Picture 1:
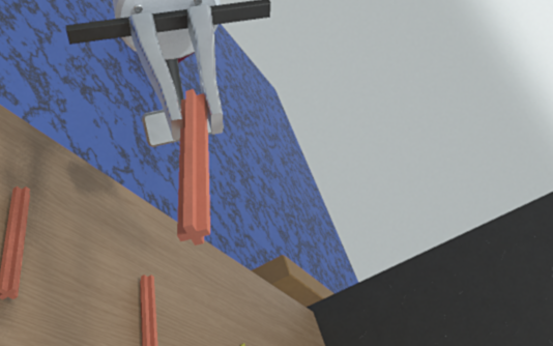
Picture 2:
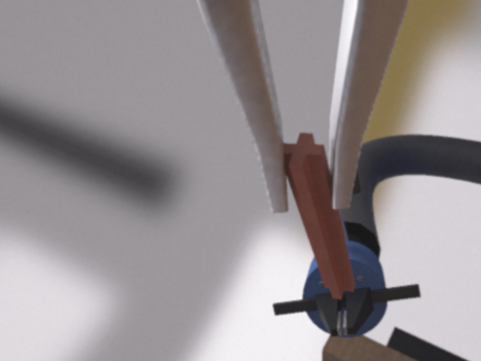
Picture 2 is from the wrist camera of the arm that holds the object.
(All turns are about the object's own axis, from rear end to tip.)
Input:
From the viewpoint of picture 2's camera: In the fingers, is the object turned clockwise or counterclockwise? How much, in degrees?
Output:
18.1 degrees clockwise
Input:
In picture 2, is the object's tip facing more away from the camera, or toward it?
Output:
Away
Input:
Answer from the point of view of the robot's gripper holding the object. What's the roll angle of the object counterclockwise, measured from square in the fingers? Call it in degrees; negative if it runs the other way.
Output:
-18.1
